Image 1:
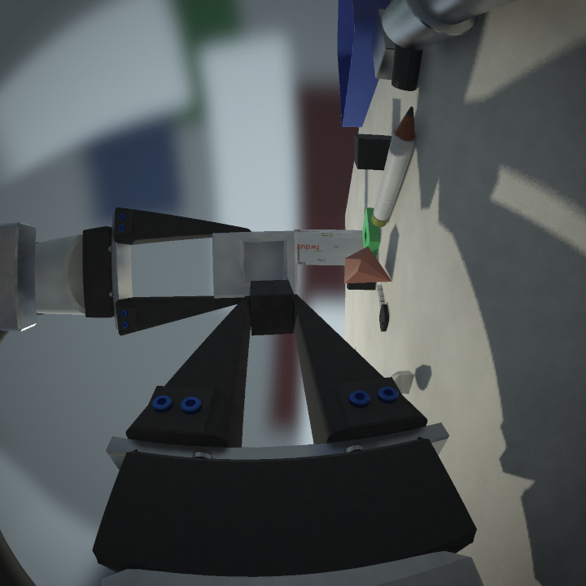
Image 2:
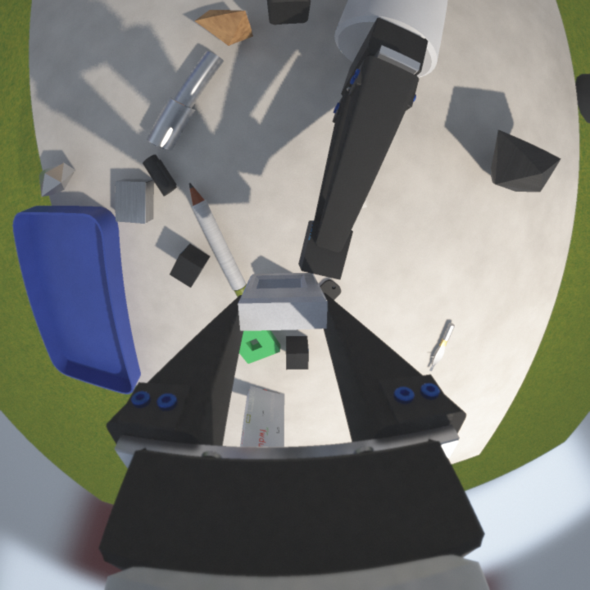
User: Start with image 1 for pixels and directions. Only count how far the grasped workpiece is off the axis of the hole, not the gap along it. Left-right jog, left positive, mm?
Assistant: 4 mm

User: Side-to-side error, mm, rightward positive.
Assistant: 4 mm

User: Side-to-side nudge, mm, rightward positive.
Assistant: -4 mm

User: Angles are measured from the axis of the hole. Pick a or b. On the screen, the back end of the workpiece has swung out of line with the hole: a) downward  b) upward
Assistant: a

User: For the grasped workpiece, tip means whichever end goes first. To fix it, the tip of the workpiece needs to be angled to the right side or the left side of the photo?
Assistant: It needs to be angled to the right side.

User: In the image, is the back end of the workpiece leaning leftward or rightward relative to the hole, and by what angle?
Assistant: Rightward, 2°

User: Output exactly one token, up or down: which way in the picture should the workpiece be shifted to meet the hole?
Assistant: up
